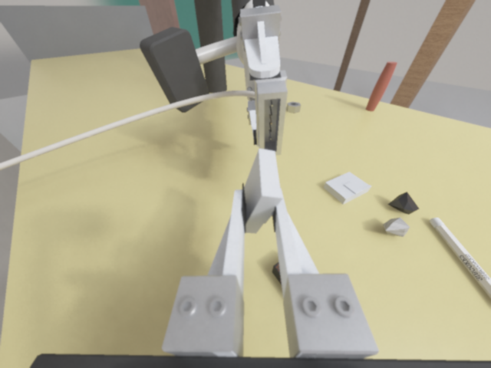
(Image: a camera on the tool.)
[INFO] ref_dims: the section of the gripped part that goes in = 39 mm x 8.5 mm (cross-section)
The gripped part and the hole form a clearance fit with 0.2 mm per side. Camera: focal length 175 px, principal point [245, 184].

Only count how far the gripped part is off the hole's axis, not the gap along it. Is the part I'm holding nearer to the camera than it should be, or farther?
It's farther than it should be.
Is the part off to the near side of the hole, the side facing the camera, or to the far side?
far
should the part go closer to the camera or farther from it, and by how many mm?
closer to the camera, 9.5 mm
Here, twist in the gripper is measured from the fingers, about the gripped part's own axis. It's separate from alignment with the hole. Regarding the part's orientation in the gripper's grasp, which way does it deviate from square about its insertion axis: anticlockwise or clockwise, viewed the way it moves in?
Clockwise
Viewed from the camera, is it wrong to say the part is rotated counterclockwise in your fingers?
Yes
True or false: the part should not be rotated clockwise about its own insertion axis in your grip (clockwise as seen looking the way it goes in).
True
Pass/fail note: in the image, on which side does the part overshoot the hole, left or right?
Left
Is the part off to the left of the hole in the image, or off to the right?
It's off to the left.
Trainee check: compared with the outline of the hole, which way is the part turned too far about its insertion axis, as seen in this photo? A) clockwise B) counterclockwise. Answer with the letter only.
A
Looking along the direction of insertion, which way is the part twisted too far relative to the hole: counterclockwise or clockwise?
clockwise
